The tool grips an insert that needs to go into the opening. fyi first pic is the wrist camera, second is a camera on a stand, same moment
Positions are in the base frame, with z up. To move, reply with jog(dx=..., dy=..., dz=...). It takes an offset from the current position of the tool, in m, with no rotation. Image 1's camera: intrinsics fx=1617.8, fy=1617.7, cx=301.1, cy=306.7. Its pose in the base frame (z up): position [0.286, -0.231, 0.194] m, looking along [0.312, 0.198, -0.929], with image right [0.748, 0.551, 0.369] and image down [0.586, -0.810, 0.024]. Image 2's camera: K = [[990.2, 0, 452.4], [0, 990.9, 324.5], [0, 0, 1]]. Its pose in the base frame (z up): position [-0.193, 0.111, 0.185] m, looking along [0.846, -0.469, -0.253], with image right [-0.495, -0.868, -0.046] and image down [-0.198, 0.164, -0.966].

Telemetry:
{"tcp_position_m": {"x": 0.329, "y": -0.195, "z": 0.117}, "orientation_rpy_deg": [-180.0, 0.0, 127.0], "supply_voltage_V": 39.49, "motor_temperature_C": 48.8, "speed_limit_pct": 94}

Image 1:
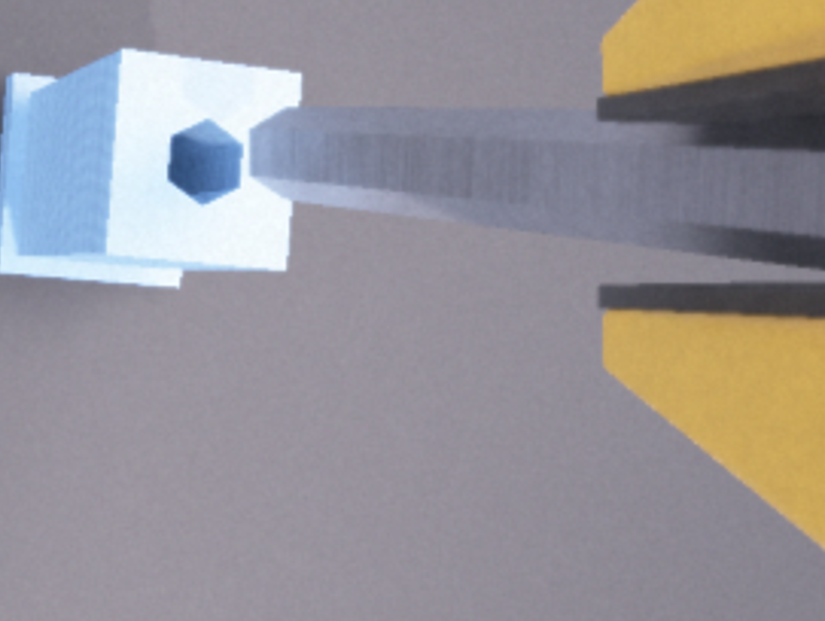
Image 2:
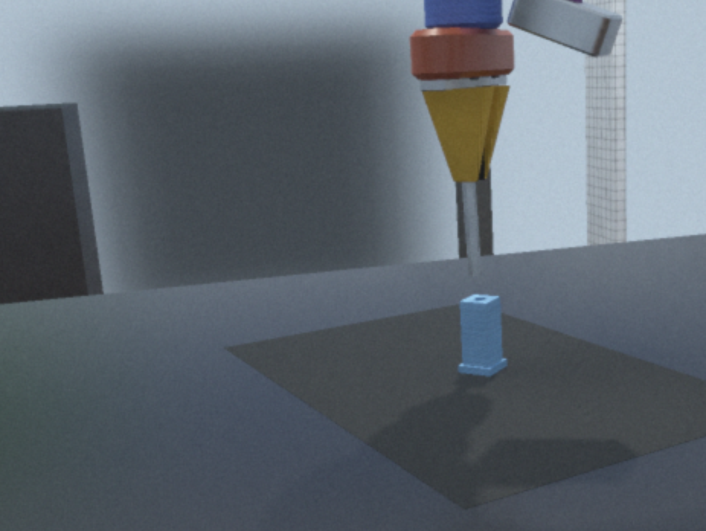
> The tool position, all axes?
{"x": 0.329, "y": -0.195, "z": 0.117}
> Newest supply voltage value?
39.49 V
